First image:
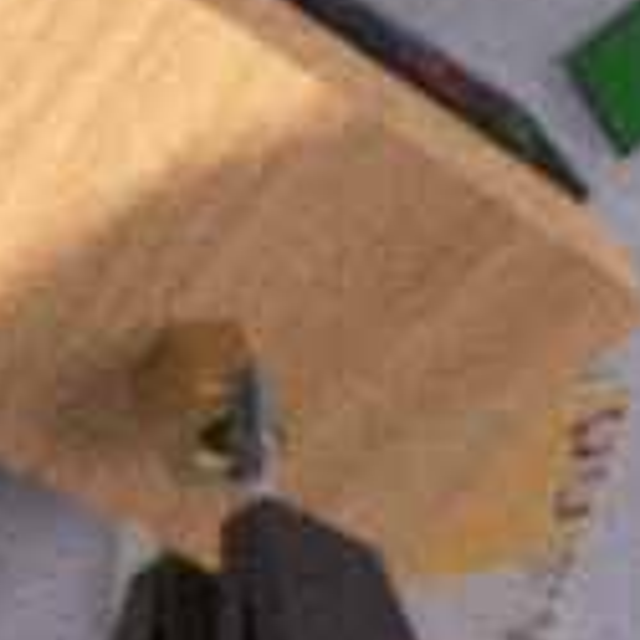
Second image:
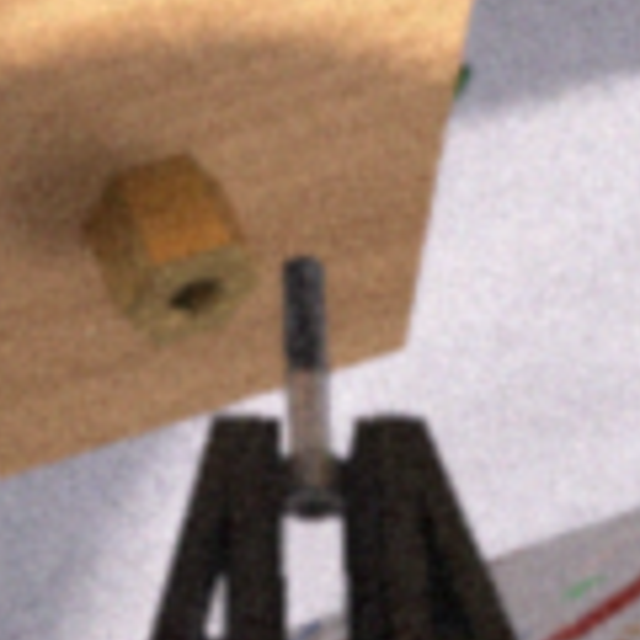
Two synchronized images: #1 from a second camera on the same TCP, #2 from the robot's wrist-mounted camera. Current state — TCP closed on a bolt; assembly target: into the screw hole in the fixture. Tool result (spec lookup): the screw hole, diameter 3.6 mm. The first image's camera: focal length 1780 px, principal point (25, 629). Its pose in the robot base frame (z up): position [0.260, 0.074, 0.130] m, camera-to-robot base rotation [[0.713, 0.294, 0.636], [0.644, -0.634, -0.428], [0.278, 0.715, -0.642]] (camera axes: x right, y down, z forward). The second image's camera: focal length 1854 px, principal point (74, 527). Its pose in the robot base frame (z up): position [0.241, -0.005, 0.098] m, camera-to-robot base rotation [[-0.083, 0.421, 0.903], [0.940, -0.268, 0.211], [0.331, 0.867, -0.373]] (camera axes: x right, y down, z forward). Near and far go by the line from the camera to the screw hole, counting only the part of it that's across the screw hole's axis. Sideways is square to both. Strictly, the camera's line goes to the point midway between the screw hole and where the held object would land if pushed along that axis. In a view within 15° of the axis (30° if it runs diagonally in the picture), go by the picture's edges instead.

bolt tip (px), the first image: (245, 378)
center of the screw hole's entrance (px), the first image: (223, 440)
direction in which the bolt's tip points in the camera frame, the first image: [0.03, -0.87, 0.49]
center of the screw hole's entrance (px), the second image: (195, 299)
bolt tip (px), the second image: (302, 266)
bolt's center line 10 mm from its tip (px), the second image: (307, 389)
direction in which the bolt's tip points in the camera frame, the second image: [0.03, -0.87, 0.49]
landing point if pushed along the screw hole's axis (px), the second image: (285, 232)
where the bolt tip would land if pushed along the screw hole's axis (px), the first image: (233, 353)

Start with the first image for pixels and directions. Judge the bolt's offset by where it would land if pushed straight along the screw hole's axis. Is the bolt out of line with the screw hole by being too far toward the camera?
Yes

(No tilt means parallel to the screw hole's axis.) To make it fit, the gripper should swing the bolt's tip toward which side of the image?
Left

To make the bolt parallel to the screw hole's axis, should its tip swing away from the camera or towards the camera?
away
